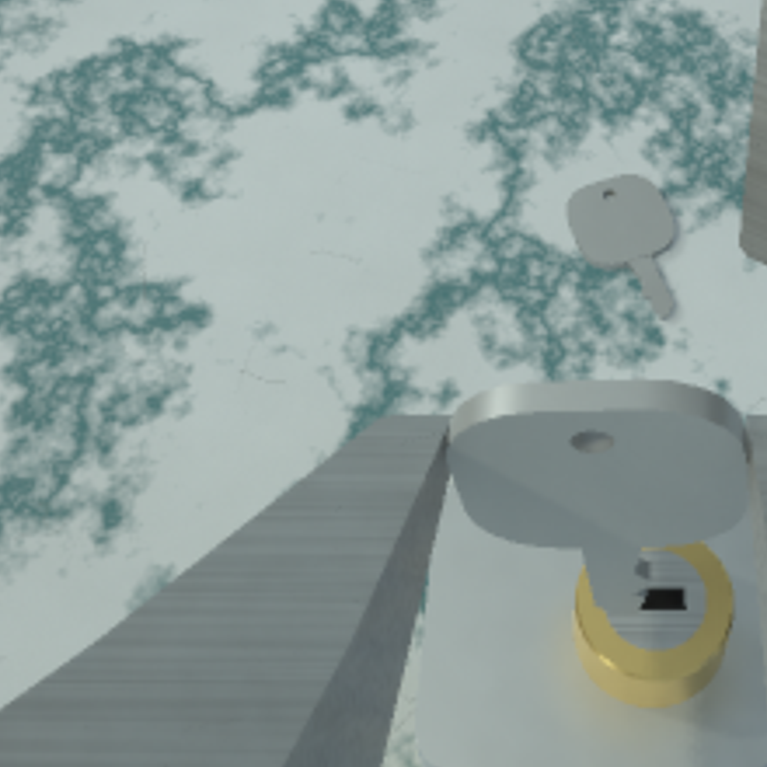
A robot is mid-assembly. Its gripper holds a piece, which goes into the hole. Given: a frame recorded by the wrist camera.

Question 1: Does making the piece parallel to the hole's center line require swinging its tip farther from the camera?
No

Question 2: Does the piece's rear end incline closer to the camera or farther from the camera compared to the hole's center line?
Closer

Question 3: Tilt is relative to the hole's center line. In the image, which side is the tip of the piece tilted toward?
Right

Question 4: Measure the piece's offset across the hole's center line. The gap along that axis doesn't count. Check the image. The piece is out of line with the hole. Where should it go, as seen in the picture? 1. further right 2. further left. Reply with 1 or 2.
1

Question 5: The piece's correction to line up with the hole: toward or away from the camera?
Away

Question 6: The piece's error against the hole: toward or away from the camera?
Toward
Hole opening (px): (655, 598)
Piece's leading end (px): (628, 607)
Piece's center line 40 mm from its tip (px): (594, 433)
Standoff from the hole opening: 12.5 mm
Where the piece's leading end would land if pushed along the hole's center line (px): (623, 649)
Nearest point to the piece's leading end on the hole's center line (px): (661, 554)
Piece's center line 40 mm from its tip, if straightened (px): (647, 429)
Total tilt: 7.0°
